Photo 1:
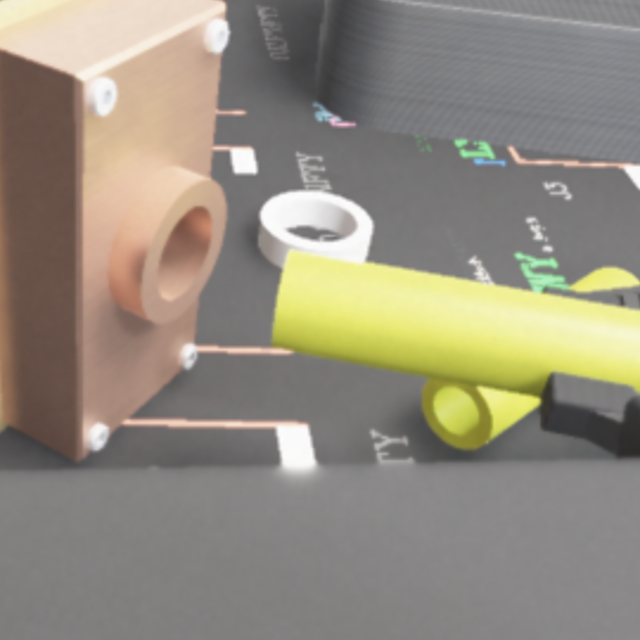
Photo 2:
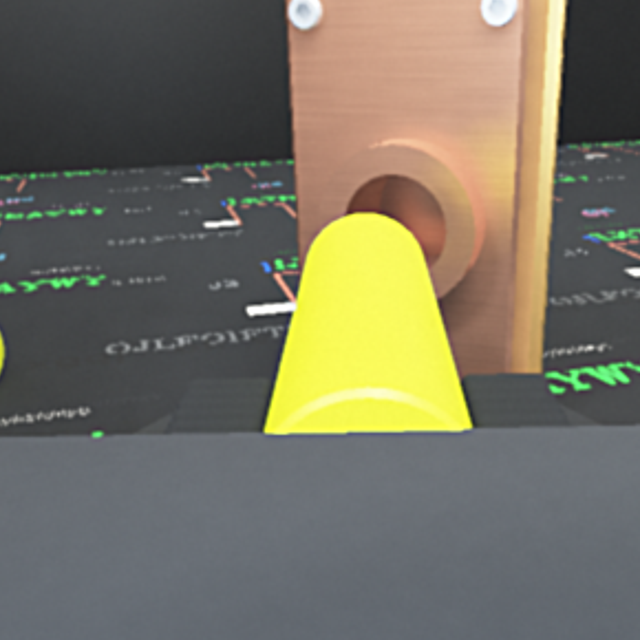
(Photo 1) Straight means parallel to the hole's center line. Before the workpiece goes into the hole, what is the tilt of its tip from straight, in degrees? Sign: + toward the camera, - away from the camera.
+16.6°
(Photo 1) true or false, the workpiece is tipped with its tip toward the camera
true
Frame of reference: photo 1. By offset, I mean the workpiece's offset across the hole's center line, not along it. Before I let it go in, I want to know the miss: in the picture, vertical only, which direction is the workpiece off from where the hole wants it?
Down
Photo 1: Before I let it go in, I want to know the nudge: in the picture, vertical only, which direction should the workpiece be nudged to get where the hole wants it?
Up
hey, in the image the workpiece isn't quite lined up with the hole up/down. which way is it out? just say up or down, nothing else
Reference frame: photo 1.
down
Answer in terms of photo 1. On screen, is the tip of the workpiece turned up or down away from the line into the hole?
down
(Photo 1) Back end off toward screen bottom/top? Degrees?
Toward screen top, 12.5°
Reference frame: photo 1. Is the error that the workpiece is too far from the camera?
Yes
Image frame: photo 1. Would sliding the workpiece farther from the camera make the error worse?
Yes
